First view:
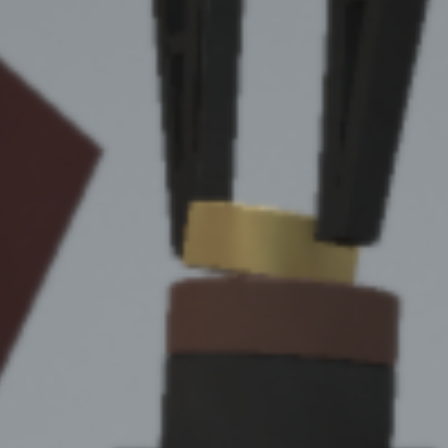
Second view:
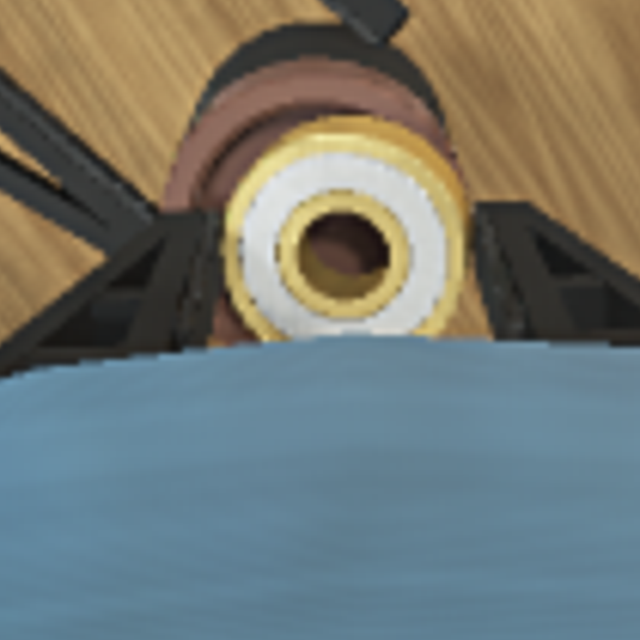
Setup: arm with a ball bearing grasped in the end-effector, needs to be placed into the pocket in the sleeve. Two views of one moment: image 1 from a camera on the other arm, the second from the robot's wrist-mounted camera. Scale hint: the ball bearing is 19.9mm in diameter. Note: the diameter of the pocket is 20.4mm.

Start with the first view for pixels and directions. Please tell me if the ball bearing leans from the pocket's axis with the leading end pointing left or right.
left
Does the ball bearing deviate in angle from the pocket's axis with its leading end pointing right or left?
left
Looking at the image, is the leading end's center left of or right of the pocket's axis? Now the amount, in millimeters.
2.1 mm left
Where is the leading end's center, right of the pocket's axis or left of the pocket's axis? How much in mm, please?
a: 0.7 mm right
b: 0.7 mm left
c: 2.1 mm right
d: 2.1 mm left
d
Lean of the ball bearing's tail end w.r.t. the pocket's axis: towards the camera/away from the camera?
towards
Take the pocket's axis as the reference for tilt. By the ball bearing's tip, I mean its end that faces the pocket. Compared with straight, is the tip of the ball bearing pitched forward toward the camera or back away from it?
The tip is pitched back away from the camera.
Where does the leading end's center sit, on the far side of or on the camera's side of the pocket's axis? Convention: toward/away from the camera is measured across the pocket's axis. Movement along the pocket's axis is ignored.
far side
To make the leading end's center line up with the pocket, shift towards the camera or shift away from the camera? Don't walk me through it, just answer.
towards
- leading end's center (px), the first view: (267, 278)
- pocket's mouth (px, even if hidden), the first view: (284, 291)
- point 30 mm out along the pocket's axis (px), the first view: (299, 24)
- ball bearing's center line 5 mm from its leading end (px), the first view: (274, 234)
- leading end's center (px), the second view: (353, 232)
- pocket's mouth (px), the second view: (315, 228)
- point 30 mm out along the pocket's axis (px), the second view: (311, 336)
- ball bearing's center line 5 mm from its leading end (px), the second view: (345, 249)
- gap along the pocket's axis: 1.7 mm
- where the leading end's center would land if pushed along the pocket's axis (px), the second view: (353, 227)
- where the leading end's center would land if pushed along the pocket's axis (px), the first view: (266, 293)
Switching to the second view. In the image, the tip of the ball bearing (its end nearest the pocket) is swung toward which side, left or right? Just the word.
right
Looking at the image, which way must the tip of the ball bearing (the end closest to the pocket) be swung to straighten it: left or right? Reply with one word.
left
